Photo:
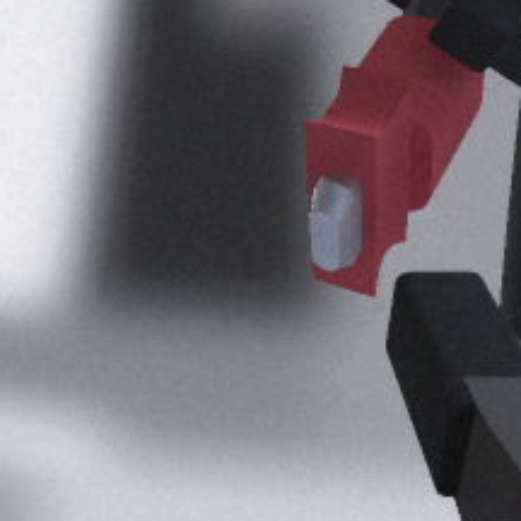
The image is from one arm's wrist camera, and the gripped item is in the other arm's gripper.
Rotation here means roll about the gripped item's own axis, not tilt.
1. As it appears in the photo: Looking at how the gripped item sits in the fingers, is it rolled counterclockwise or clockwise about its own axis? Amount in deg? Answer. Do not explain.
Counterclockwise, 28°
